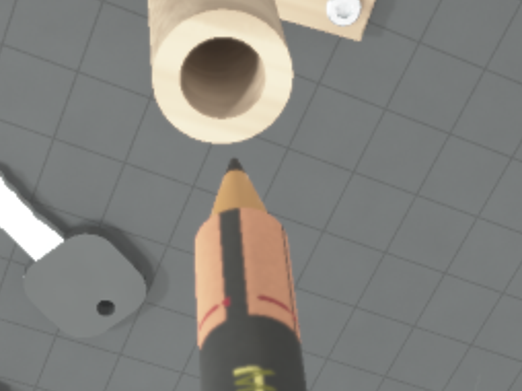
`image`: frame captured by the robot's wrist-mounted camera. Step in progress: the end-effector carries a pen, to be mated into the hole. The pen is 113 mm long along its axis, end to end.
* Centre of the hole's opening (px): (222, 78)
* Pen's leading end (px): (234, 161)
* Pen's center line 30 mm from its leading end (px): (248, 326)
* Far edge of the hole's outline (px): (229, 118)
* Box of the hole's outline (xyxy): [179, 36, 265, 118]
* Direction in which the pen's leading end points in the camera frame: [-0.07, -0.70, 0.72]
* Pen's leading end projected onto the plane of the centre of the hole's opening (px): (222, 83)
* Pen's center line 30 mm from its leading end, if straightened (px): (255, 300)
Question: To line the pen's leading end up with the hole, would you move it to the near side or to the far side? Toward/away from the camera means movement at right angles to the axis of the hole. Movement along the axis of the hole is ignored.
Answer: Near side
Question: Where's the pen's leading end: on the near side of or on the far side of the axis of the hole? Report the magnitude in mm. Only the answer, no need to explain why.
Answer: Far side, 0.7 mm
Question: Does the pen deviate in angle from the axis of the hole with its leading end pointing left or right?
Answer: Right
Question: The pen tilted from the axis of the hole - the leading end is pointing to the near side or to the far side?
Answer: Near side
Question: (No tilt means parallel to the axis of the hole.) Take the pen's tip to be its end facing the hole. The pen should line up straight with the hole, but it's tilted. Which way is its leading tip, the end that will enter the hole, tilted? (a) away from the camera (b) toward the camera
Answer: b
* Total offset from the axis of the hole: 0.7 mm
